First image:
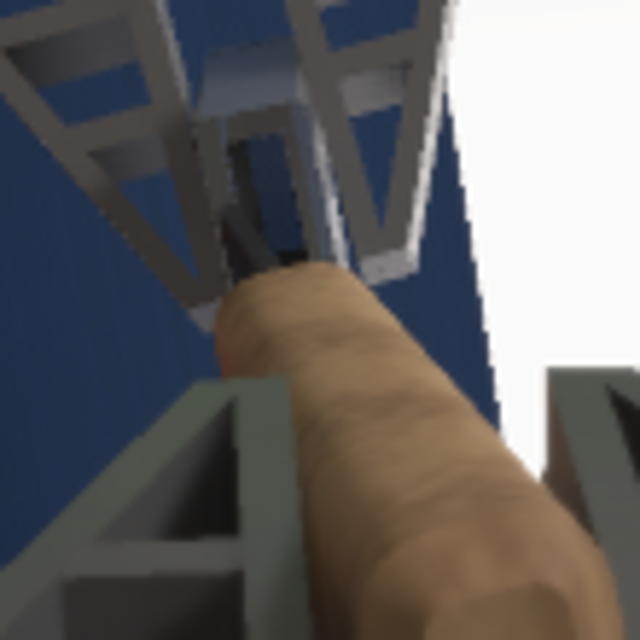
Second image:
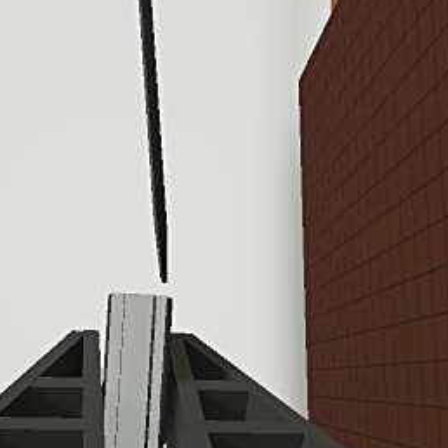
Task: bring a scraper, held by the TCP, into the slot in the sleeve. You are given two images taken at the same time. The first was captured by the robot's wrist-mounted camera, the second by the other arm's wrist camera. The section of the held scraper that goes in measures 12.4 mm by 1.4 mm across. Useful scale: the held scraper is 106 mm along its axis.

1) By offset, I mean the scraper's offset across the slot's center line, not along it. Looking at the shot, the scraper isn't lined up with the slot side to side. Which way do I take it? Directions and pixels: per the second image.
Left
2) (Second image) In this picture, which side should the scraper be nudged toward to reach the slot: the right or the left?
It should be nudged toward the left.
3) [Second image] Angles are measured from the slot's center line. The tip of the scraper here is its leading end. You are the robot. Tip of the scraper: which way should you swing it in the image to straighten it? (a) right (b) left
b
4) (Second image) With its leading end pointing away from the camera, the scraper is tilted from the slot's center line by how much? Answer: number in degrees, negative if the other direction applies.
4.4
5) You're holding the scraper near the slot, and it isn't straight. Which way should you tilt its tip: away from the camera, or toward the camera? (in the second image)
toward
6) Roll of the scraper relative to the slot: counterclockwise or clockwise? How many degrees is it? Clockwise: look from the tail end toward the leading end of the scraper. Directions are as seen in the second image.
Counterclockwise, 0.3 degrees
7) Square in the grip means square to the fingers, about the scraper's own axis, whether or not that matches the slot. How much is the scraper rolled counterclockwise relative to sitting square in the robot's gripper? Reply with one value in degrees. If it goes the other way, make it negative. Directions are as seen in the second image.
10.8
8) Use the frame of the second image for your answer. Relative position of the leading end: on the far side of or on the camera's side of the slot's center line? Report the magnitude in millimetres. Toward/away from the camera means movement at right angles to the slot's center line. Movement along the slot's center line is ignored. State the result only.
Far side, 1.6 mm
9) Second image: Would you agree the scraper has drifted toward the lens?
No
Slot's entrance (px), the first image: (274, 237)
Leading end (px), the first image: (234, 273)
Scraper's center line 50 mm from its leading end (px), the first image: (320, 413)
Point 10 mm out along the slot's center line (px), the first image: (274, 271)
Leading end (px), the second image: (164, 281)
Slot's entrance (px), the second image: (139, 294)
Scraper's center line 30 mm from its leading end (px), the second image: (149, 67)
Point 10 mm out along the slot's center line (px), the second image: (144, 223)
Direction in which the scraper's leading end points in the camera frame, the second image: [0.07, 1.00, 0.03]
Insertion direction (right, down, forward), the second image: [-0.06, 1.00, -0.04]
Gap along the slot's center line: 2.1 mm
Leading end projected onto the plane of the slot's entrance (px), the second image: (163, 296)
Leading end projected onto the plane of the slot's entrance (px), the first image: (235, 266)
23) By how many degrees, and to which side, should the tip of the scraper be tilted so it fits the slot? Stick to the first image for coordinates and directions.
6.5° to the right
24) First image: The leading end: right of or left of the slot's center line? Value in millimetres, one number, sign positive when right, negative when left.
-2.9
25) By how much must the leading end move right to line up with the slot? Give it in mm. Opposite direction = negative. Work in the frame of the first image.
2.9
